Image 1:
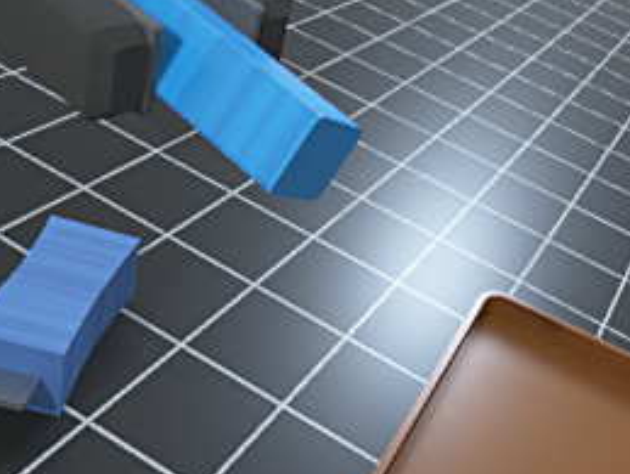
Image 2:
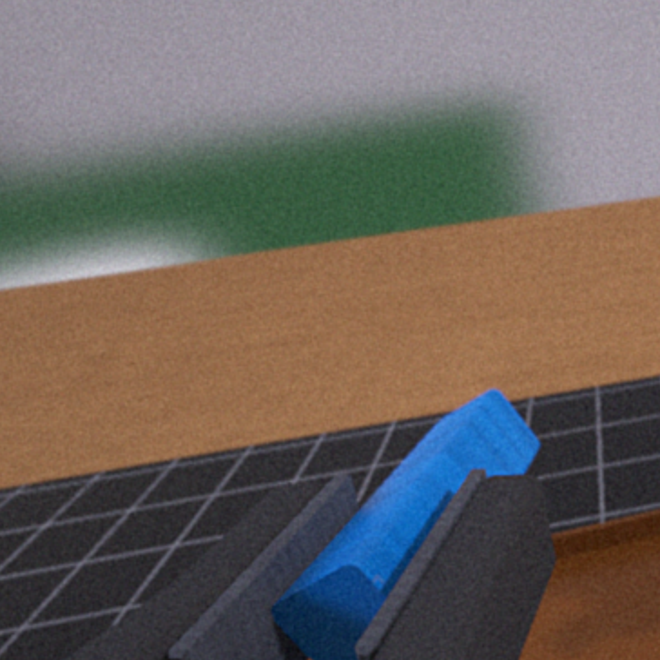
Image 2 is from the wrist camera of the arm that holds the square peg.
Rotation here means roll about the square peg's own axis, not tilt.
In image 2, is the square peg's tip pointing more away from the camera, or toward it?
away

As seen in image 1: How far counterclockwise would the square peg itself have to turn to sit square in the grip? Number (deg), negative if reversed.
28
